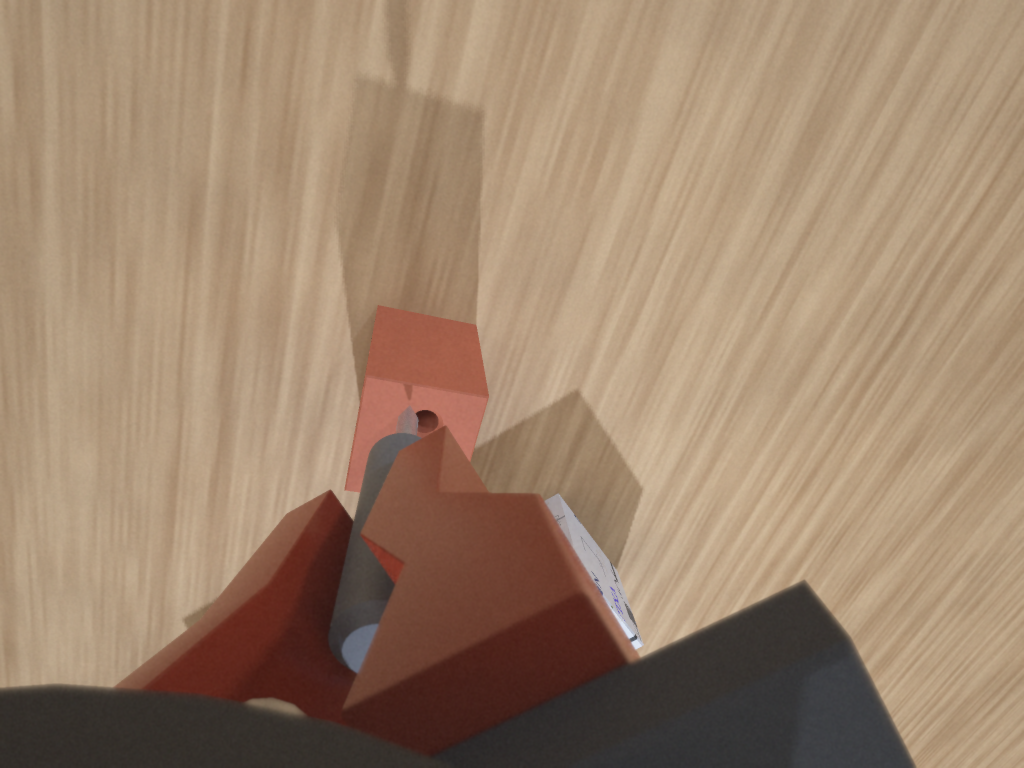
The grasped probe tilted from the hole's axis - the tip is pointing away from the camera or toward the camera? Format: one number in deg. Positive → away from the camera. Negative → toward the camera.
4.2
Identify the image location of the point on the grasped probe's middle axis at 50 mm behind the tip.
[391, 551]
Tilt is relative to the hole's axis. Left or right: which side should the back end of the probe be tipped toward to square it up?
Right
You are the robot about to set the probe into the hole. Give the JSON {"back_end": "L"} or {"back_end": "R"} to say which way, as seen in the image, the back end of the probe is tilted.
{"back_end": "L"}
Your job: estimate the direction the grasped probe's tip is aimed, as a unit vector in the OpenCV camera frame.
[-0.09, -0.41, 0.91]
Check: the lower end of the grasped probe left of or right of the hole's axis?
Left
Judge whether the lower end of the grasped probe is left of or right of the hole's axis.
Left
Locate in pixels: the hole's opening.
[425, 423]
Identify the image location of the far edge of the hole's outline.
[424, 435]
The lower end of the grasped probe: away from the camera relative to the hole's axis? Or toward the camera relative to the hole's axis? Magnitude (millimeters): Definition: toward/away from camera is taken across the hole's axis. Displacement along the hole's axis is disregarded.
Toward, 5.2 mm
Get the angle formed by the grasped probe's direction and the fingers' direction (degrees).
10.6 deg
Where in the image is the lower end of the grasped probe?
[409, 406]
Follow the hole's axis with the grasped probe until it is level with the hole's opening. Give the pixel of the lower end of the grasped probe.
[409, 404]
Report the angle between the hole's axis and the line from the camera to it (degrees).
32.2 deg
